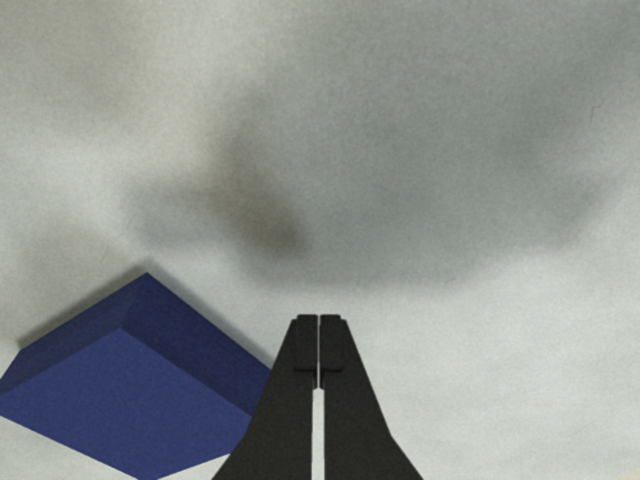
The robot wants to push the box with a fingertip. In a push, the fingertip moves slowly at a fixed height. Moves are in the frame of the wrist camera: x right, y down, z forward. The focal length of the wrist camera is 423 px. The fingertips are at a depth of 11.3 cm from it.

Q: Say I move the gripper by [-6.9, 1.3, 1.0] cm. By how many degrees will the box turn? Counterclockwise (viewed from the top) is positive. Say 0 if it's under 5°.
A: 38

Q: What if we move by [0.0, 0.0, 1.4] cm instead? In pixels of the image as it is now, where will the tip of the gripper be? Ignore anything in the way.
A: [319, 315]
